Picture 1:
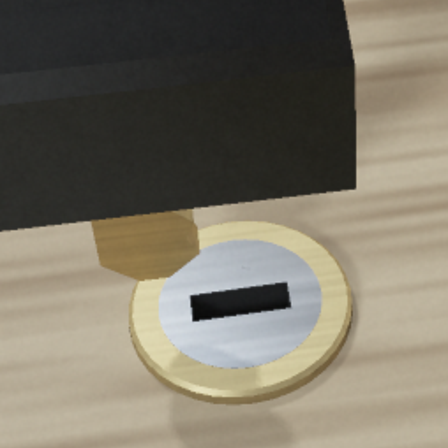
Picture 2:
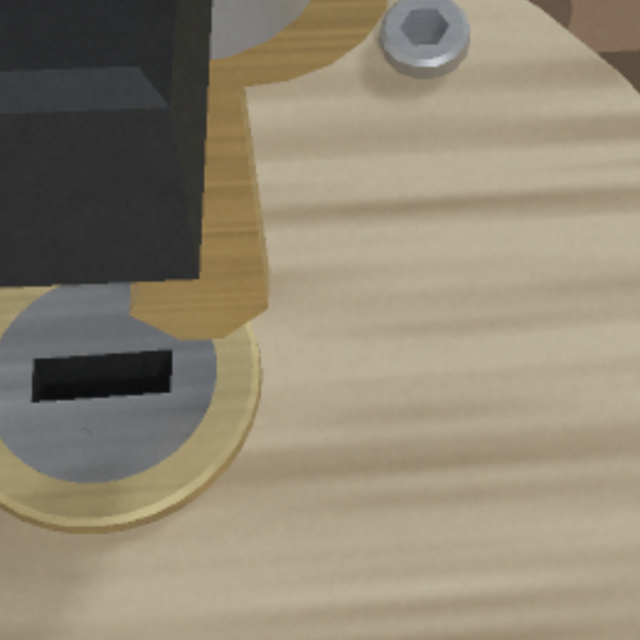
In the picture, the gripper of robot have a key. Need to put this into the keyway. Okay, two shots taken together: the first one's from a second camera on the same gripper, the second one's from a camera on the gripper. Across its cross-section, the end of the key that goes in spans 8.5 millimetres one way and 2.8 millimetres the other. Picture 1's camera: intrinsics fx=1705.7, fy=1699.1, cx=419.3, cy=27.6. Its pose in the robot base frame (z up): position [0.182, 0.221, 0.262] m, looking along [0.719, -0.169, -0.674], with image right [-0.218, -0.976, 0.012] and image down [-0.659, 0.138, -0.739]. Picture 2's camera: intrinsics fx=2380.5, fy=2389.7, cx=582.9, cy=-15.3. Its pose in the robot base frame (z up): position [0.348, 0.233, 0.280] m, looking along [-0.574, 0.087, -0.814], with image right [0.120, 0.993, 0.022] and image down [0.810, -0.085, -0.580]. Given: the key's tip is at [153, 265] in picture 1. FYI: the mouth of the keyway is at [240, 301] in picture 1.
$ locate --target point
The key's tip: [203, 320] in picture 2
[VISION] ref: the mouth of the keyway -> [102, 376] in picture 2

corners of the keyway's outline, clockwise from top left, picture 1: [189, 295], [287, 281], [291, 308], [192, 322]
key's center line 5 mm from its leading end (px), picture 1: [148, 232]
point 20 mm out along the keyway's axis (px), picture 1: [225, 146]
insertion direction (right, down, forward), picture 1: [-0.01, 0.74, 0.67]
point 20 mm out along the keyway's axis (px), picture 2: [51, 217]
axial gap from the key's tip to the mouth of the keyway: 6.5 mm
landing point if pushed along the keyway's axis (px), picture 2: [214, 368]
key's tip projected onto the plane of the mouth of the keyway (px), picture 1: [160, 313]
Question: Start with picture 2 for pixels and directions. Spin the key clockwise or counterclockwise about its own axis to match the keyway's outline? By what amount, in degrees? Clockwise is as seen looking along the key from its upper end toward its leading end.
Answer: counterclockwise, 1°
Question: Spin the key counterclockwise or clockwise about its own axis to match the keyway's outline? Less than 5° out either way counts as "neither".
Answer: neither
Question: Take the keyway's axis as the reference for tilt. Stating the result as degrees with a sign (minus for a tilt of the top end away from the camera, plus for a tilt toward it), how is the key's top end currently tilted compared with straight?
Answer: -6°
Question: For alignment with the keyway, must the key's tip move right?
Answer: no
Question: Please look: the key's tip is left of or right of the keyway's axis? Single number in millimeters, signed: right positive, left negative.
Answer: 6.8
